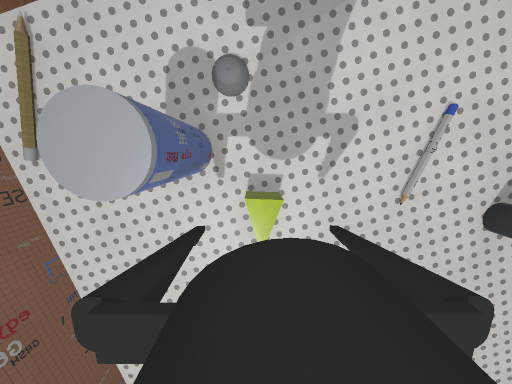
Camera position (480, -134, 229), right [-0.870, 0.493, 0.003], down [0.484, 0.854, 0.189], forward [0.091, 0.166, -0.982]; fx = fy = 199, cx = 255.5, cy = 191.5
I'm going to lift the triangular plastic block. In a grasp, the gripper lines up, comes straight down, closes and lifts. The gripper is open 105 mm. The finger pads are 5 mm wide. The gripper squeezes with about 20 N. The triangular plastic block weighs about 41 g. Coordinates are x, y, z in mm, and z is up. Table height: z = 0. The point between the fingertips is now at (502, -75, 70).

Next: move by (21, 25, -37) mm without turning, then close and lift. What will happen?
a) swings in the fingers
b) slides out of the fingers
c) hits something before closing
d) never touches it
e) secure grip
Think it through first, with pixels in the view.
Open fingertips: (209, 244) and (309, 243)
Their height above the table: 33 mm
Way in: clear.
The fingers overlap it by 7 mm from their tips.
Width at the pads: 6 mm
Once gripped, the pads press on it about 20° from head-on.
Weight: about 41 g
Center of mass: (262, 212), 30 mm horizontally from the middle of where it's gripped
The pads can hold that.
Answer: e
